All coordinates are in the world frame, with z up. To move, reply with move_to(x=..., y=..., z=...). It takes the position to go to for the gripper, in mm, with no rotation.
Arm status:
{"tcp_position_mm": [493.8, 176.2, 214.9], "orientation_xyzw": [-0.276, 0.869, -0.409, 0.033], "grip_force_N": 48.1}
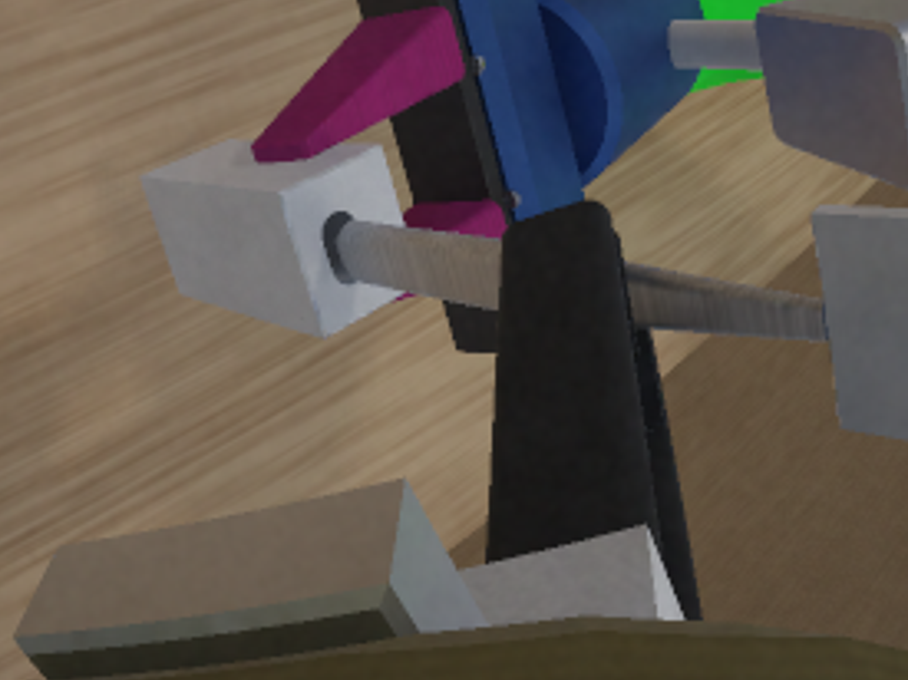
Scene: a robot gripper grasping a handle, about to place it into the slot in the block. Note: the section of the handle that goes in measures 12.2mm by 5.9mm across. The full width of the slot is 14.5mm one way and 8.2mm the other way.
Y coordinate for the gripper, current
176.2
